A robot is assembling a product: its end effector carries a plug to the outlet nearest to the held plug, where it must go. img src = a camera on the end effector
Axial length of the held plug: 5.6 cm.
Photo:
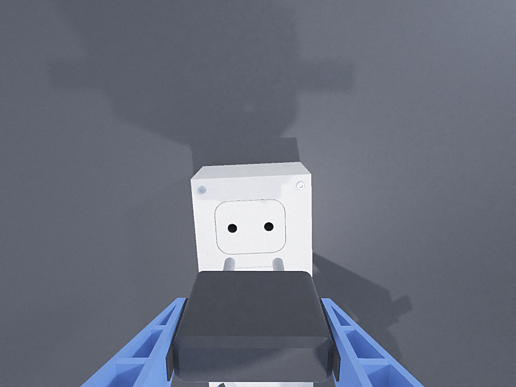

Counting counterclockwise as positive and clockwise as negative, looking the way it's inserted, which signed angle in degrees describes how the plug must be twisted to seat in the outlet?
3°
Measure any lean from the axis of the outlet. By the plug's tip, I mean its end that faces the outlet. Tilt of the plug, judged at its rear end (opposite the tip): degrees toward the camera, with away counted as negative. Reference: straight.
-2°
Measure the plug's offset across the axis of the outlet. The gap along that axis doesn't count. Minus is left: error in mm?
1.8 mm
